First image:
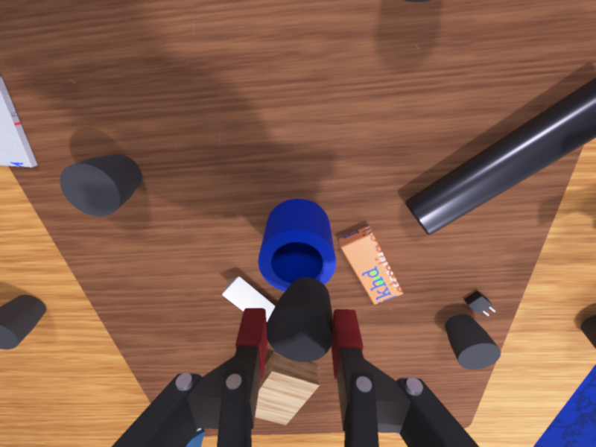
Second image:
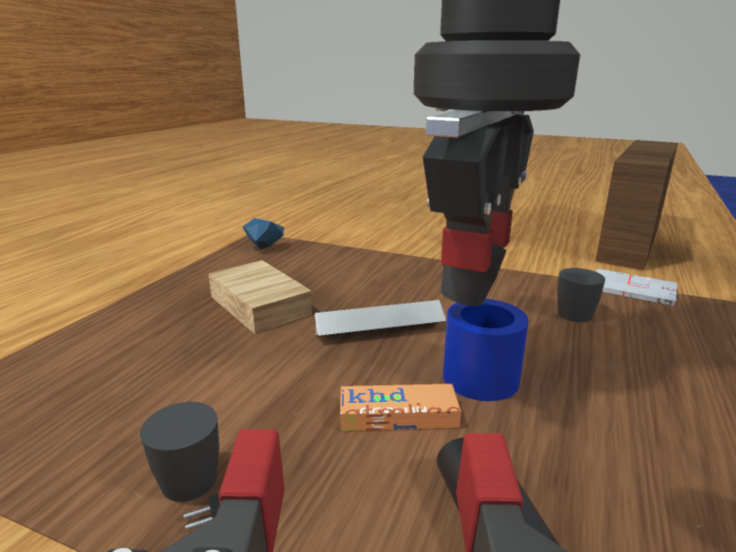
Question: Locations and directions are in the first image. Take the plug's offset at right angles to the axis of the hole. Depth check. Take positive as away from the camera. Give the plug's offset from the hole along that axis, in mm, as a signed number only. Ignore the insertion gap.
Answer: +12.1
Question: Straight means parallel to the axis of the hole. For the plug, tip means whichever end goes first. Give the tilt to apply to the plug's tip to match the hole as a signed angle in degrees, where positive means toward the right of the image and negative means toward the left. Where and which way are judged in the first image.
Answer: -10°
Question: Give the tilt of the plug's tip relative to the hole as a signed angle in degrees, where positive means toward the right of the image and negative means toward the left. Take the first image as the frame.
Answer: +10°
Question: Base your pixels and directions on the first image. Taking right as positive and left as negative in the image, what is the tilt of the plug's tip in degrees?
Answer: 10°
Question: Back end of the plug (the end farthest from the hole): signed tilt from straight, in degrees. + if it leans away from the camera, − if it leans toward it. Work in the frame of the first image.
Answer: -9°
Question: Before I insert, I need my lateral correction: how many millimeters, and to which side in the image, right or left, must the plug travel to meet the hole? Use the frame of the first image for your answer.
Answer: 5.7 mm, left
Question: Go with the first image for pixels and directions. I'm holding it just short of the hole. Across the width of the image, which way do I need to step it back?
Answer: To the left.
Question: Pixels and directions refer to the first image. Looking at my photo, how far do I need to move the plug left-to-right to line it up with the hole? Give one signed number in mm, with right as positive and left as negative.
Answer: -5.7 mm
